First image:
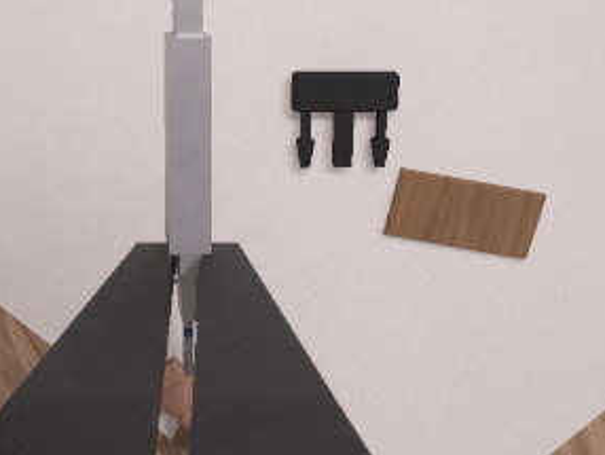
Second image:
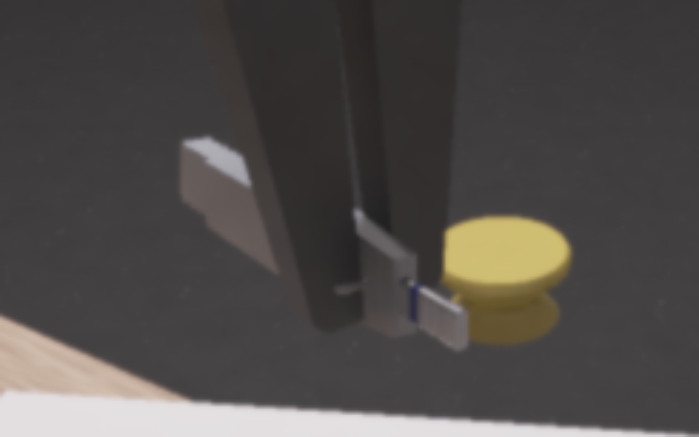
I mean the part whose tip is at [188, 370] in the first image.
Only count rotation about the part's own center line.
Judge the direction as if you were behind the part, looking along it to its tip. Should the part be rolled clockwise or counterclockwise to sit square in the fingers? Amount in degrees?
Clockwise, 7 degrees
